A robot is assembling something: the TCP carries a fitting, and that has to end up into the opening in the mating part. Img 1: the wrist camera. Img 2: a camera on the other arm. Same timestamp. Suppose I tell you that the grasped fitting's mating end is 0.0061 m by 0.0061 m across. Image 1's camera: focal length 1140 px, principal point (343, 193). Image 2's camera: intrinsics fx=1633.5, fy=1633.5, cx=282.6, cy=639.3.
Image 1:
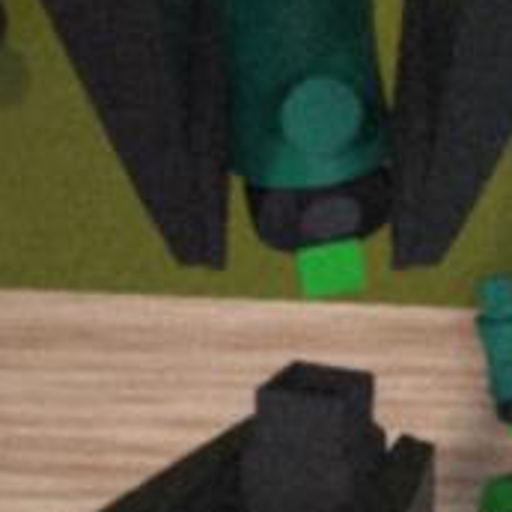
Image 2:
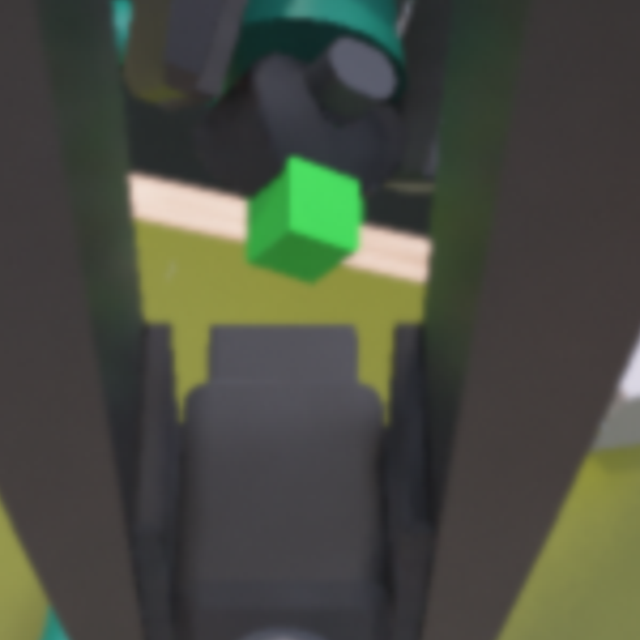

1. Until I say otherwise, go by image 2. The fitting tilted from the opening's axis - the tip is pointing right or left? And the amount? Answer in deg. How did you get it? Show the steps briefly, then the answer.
Tip at (302, 258)
20 mm back along its center line: (301, 24)
If it were straight, that would be at (300, 85)
The difference has a component of 0.9 px right
At about 12.73 px/mm, that's 0.9 / 12.73 = 0.1 mm
Its tail end leans asin(0.1 / 20) = 0° that way
So: 0°
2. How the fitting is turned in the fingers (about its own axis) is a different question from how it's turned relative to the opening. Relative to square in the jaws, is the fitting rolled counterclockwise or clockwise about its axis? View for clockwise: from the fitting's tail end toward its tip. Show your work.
Across its tip, its midline runs from (267, 246) to (336, 269)
Square in the fingers, that would run from (263, 250) to (339, 266)
So it's rolled about 10° counterclockwise
So: Counterclockwise
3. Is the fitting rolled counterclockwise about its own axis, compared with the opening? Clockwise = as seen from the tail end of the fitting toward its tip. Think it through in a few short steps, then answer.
Across its tip, its midline runs from (267, 246) to (336, 269)
Matched to the opening, that would run from (260, 258) to (343, 258)
So it's rolled about 33° counterclockwise
So: Yes
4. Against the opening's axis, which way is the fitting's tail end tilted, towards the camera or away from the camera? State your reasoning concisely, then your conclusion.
Tip at (302, 258)
20 mm back along its center line: (301, 24)
If it were straight, that would be at (300, 85)
The difference has a component of 69.1 px towards the camera
At about 10.94 px/mm, that's 69.1 / 10.94 = 6.3 mm
Its tail end leans asin(6.3 / 20) = 18° that way, so its tip points away from the camera
So: Towards
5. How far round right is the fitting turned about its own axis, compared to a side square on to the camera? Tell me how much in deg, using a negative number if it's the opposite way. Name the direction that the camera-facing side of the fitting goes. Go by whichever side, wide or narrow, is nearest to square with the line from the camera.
34
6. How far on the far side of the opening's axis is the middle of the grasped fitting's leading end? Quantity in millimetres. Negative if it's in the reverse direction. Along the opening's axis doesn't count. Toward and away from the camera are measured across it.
-0.1
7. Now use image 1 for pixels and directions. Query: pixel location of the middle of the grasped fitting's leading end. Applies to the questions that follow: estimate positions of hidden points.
(329, 278)
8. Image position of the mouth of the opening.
(315, 379)
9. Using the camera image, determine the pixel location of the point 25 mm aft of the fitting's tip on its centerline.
(299, 52)
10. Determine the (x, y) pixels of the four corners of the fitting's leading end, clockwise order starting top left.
(295, 269), (351, 258), (364, 288), (305, 300)
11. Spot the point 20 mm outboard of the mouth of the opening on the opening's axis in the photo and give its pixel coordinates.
(317, 194)
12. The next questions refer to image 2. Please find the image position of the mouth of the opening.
(282, 371)
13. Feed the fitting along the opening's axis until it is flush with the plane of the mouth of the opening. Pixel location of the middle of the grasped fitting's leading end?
(303, 370)
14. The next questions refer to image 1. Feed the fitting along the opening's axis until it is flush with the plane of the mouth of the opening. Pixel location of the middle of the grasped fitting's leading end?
(327, 381)
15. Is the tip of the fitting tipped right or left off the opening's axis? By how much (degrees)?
Right, 7°
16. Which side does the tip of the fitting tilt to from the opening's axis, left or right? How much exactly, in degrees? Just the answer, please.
Right, 7°
